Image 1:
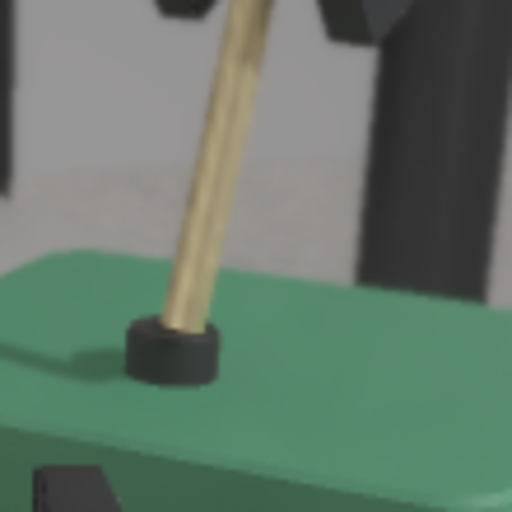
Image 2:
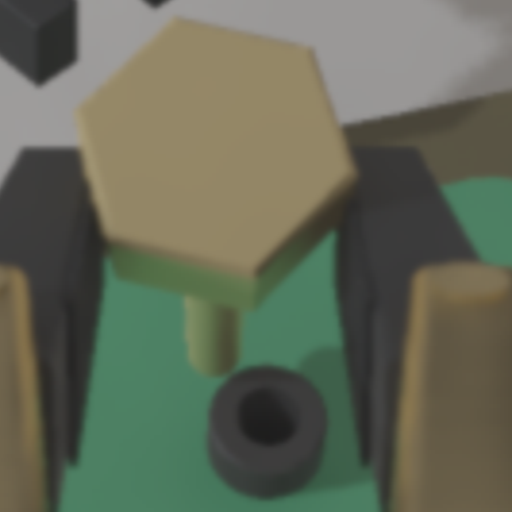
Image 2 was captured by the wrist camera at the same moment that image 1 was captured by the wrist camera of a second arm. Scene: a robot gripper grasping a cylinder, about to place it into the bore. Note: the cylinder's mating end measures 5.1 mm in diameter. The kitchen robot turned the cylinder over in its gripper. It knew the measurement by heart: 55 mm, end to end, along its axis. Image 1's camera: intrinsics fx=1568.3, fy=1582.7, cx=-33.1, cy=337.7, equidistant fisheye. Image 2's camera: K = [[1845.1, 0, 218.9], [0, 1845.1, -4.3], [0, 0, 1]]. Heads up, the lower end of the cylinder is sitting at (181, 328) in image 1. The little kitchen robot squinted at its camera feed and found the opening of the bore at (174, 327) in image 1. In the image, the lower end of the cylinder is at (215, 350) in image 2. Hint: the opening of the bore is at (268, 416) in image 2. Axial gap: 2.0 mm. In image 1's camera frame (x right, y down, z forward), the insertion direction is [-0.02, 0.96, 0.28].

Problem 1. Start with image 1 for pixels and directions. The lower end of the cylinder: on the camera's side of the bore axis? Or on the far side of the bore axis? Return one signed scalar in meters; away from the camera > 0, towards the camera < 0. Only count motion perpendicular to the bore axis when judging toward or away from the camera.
-0.0075
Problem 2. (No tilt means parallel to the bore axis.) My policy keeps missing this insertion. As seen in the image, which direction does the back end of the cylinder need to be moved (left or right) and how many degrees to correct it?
Left, 9 degrees
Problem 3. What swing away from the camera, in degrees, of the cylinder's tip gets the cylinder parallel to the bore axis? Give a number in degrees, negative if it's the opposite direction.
11
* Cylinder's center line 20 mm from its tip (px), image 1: (219, 156)
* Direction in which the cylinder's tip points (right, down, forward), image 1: [-0.21, 0.97, 0.12]
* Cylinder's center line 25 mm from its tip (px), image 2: (214, 272)
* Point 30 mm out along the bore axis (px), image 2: (286, 243)
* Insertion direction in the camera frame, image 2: [-0.03, 0.64, 0.77]
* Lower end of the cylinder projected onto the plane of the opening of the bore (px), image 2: (214, 361)
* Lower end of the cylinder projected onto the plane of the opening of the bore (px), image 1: (180, 345)
